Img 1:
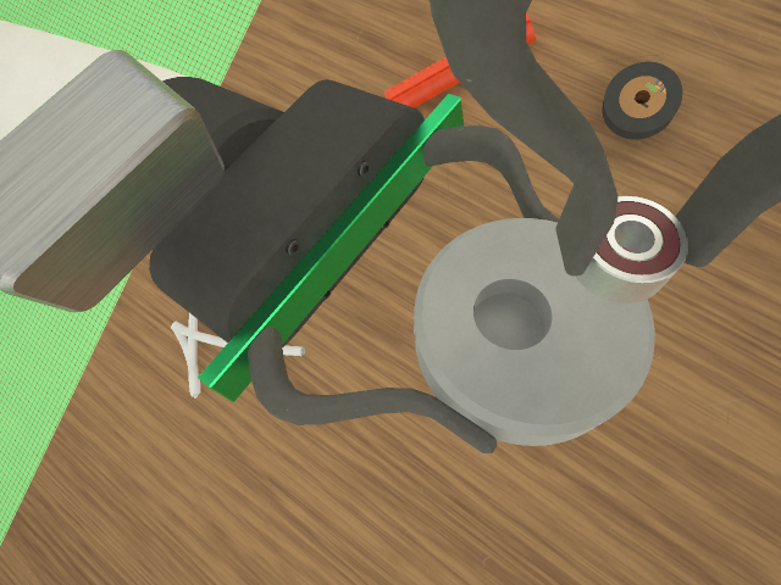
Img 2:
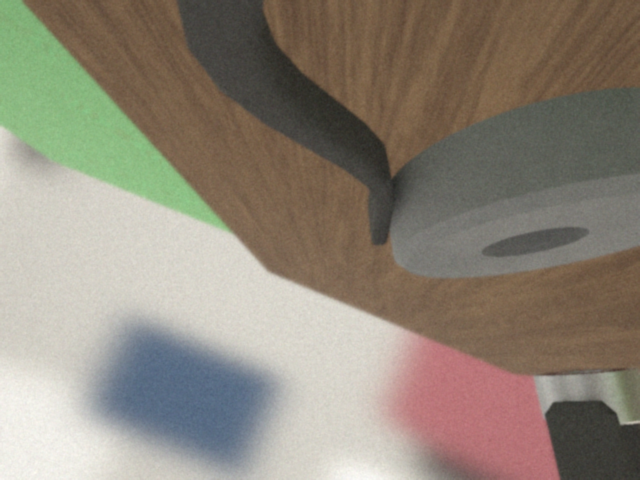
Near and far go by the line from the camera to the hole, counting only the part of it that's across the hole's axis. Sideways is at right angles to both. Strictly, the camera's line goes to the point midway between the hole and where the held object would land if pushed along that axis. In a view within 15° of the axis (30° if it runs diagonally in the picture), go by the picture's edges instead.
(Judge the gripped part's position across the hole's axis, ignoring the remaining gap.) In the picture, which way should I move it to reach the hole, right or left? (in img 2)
left
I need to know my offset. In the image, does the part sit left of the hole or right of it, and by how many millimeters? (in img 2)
Right of it, 2.7 mm
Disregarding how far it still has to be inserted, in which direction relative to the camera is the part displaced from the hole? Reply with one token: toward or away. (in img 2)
away
